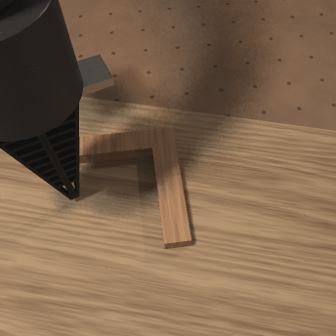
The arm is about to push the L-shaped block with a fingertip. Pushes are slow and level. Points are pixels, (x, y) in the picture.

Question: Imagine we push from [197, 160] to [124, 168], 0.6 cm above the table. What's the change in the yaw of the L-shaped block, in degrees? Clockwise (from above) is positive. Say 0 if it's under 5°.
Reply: 0
